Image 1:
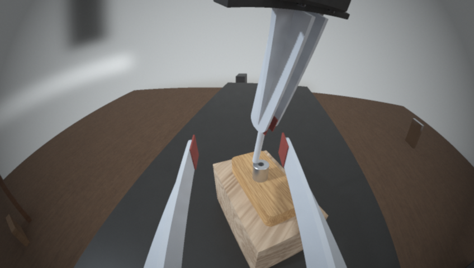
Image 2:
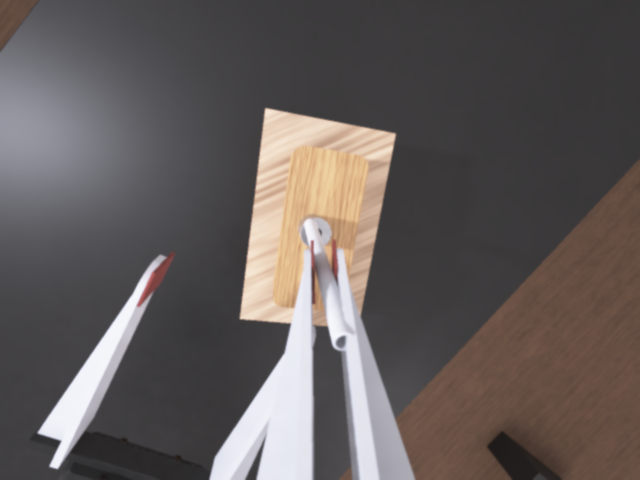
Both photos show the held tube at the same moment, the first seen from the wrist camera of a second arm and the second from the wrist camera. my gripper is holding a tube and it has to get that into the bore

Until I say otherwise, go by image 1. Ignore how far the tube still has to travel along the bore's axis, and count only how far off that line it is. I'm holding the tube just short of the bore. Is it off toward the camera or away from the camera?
It's off away from the camera.
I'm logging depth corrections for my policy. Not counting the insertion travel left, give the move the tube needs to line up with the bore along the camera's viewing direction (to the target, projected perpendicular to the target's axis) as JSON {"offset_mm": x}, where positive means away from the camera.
{"offset_mm": -2.7}
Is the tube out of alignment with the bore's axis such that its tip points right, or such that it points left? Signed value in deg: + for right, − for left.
-7
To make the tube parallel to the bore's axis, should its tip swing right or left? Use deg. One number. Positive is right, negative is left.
7
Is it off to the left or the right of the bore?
left
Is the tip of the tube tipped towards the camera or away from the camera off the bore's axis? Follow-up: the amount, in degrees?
9° away
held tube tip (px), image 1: (255, 161)
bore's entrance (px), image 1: (261, 164)
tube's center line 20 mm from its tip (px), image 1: (257, 149)
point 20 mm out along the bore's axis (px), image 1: (262, 151)
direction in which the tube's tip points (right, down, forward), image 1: [-0.08, 0.77, 0.63]
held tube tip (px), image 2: (310, 224)
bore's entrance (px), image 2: (316, 233)
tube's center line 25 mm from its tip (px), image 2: (314, 239)
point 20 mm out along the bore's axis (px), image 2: (320, 239)
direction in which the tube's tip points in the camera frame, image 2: [-0.13, -0.40, 0.91]
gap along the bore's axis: 2.4 mm
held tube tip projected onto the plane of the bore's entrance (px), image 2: (309, 223)
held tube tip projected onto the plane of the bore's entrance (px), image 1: (255, 162)
